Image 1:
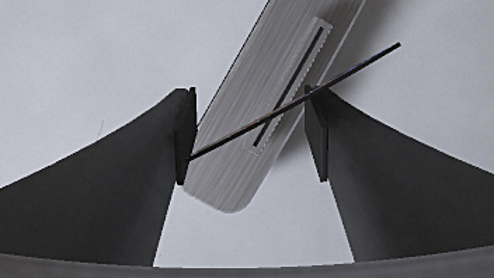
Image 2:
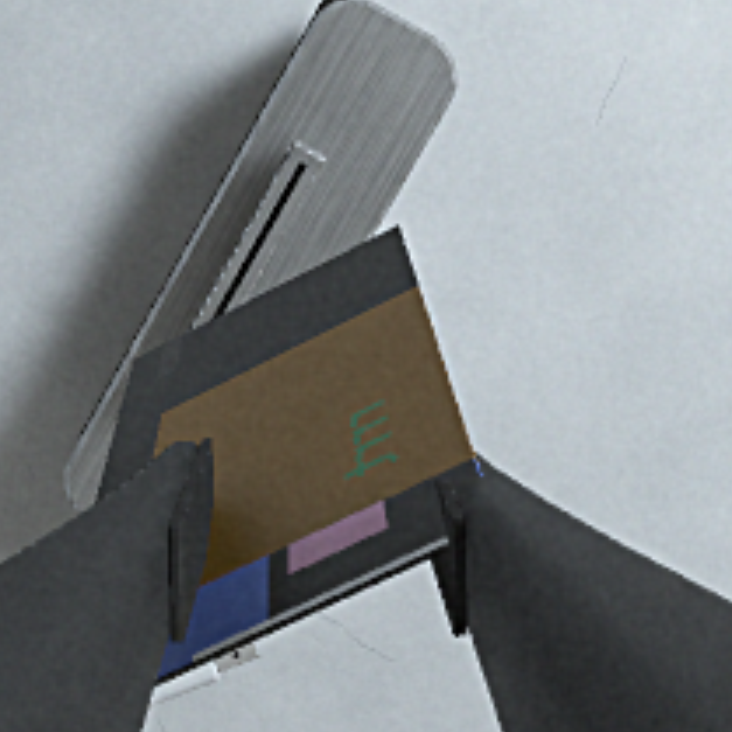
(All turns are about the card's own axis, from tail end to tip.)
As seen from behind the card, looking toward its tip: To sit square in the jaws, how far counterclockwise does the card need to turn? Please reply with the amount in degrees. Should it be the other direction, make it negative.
-27
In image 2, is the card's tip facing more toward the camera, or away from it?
Away
